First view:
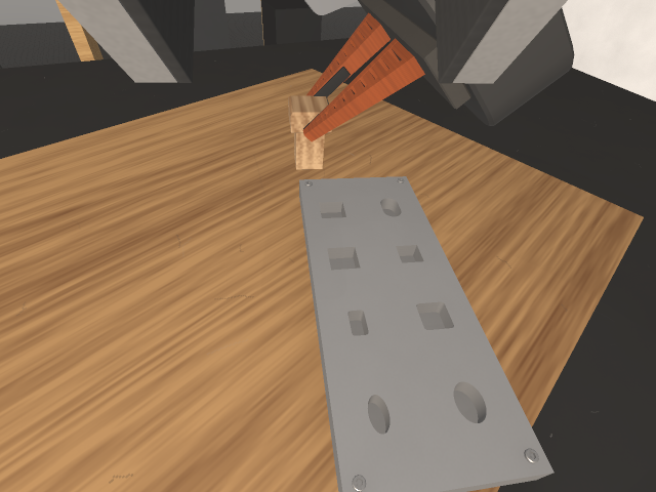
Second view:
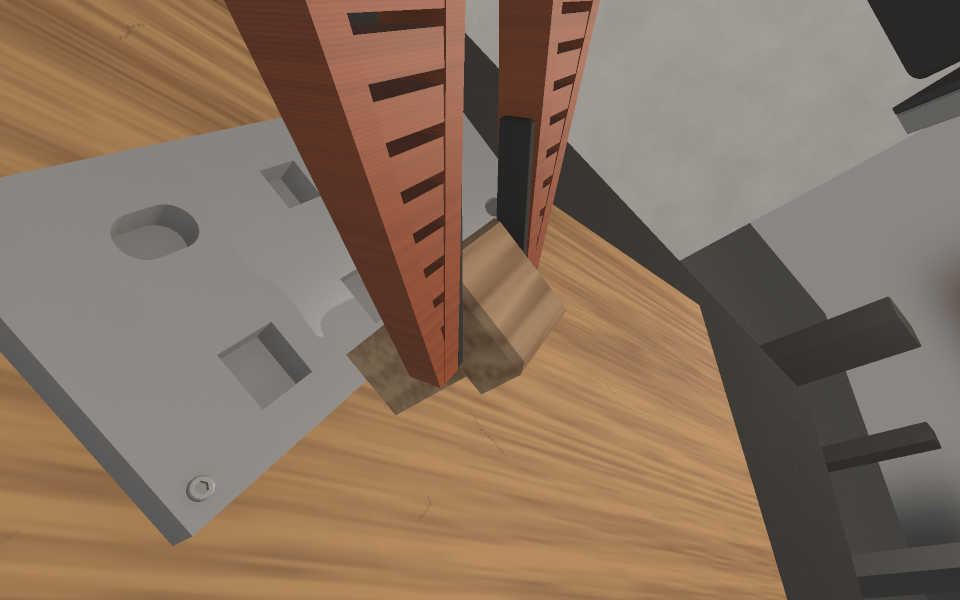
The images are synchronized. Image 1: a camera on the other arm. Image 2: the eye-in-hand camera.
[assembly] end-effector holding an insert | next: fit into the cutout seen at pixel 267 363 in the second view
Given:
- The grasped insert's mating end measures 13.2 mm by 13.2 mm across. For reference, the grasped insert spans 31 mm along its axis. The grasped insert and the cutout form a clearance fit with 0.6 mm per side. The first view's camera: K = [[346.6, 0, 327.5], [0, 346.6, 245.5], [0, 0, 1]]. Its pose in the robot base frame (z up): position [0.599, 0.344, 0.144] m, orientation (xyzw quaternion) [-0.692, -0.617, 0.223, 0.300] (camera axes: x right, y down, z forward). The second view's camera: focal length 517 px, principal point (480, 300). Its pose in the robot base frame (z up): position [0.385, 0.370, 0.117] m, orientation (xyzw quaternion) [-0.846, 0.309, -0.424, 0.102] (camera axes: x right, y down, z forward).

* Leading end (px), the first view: (308, 162)
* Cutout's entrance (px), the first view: (332, 209)
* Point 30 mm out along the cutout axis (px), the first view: (336, 166)
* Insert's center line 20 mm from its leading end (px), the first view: (309, 126)
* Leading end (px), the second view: (392, 365)
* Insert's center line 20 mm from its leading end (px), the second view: (463, 317)
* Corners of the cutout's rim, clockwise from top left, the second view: (216, 355), (271, 321), (312, 371), (262, 409)
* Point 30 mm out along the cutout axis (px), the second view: (333, 303)
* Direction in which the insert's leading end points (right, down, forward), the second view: [-0.65, 0.44, 0.62]
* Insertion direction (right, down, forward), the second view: [-0.65, 0.43, 0.62]
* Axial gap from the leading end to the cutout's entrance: 32.5 mm
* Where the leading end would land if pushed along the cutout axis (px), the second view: (310, 418)
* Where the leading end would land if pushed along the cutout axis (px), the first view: (306, 210)
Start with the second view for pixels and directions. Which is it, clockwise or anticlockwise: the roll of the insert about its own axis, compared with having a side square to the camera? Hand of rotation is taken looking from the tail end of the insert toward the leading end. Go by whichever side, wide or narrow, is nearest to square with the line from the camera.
Anticlockwise
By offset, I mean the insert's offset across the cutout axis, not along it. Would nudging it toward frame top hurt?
No
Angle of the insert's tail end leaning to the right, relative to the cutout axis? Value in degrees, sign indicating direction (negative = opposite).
0
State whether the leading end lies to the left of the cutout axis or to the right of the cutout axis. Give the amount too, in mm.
11.9 mm right
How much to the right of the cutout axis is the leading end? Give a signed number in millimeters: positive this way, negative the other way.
11.9
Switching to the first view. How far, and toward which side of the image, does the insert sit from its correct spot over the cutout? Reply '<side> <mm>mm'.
left 14.9mm
